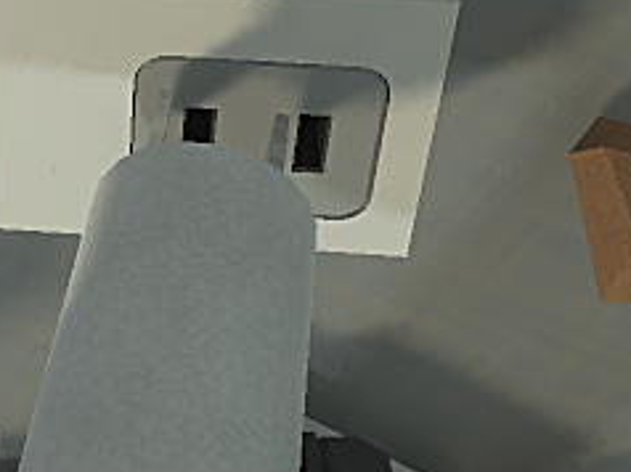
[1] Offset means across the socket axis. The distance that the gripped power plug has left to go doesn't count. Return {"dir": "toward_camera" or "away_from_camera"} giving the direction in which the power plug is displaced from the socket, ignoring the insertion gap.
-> {"dir": "toward_camera"}

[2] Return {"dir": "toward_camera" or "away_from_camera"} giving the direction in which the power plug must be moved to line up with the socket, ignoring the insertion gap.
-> {"dir": "away_from_camera"}

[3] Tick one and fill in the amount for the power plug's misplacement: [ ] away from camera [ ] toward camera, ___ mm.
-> Toward camera, 5 mm

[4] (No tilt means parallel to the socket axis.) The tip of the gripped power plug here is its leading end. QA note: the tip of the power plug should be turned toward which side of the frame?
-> Left

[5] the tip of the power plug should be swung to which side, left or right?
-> left

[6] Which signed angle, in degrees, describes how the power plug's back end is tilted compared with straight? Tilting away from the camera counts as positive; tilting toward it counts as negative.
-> -2.0°

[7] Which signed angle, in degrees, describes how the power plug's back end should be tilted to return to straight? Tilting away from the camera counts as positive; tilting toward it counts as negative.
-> +2.0°

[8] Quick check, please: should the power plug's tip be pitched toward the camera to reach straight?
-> Yes

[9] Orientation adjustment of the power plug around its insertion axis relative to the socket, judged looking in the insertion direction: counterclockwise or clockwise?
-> counterclockwise

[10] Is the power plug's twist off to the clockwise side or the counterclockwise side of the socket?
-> clockwise

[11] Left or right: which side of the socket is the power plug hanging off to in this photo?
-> left
